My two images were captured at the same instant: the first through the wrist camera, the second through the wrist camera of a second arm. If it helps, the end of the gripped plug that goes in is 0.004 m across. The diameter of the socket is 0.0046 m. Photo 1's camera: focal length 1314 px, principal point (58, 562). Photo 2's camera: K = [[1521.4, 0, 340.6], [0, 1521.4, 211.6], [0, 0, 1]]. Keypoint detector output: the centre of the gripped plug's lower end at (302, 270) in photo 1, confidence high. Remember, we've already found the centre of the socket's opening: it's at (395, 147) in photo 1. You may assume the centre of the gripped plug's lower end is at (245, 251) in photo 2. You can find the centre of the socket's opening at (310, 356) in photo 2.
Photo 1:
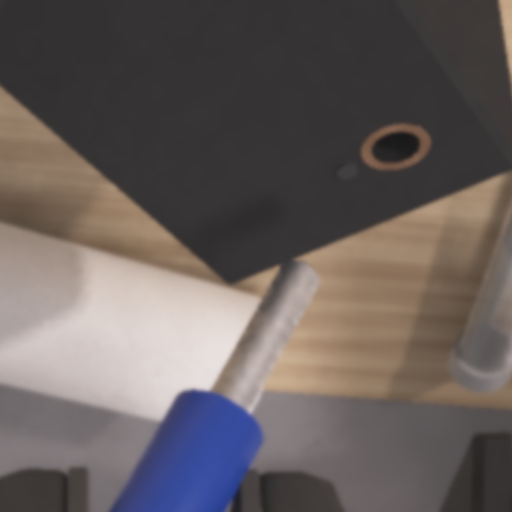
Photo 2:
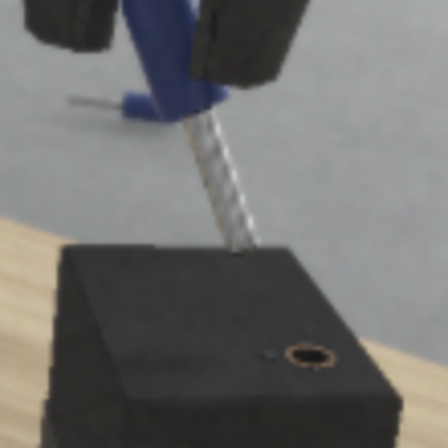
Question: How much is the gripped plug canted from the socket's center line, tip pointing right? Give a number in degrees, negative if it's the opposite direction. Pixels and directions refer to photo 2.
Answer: +26
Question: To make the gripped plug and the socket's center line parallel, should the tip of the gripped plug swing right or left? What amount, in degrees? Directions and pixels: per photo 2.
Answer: Left, 26°
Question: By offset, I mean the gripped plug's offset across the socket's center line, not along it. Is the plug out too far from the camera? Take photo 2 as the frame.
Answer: Yes
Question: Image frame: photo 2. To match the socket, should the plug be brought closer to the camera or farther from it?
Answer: Closer
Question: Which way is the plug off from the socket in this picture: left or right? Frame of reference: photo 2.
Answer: left
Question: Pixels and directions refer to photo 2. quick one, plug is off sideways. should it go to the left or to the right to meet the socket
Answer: to the right
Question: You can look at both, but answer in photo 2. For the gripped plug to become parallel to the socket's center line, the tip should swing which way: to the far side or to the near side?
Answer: Far side
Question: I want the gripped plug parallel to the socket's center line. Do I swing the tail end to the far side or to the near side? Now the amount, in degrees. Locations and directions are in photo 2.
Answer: Near side, 10°
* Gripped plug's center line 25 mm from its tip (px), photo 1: (183, 483)
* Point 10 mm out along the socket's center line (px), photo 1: (404, 234)
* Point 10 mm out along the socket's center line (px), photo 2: (321, 280)
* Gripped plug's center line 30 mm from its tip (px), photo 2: (161, 11)
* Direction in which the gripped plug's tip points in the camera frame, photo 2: [0.31, 0.94, 0.16]
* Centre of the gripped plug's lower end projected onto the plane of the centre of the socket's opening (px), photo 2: (233, 344)
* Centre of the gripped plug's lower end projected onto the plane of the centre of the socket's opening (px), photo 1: (295, 164)
